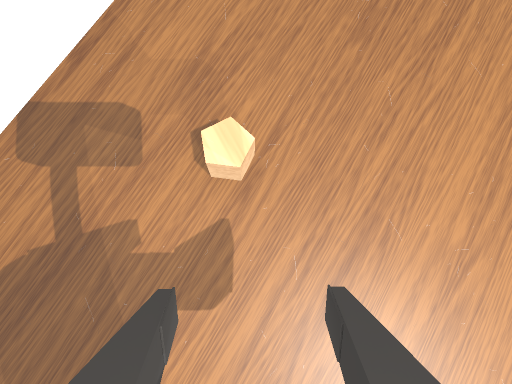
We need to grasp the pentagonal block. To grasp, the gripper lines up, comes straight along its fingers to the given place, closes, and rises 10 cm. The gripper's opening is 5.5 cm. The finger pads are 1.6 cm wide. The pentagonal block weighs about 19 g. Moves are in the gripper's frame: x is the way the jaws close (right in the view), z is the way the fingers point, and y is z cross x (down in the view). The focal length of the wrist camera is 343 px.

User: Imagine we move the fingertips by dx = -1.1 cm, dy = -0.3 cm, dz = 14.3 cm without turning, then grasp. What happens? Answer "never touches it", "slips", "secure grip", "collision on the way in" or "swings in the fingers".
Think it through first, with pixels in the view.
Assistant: Open fingertips: (199, 176) and (272, 176)
Their height above the table: 0.8 cm
Way in: clear.
The fingers overlap it by 1.3 cm from their tips.
Width at the pads: 2.5 cm
Once gripped, the pads press on it about 20° from head-on.
Weight: about 19 g
Center of mass: (228, 151)
The pads can hold that.
Answer: secure grip

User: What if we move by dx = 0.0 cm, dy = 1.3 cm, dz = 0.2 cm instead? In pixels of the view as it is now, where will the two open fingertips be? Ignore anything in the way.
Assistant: (180, 328) and (322, 325)

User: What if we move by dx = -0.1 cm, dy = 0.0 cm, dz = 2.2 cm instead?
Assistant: (183, 270) and (312, 268)

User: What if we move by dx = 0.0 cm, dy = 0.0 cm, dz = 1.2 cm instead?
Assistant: (182, 284) and (319, 282)

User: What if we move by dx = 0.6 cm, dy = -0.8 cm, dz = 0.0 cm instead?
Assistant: (192, 286) and (344, 283)

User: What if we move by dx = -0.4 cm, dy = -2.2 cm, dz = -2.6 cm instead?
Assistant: (137, 301) and (337, 298)

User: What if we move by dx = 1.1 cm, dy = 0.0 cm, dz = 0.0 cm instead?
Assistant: (207, 304) and (355, 301)

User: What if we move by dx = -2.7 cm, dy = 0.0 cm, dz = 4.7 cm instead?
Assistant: (140, 242) and (251, 241)
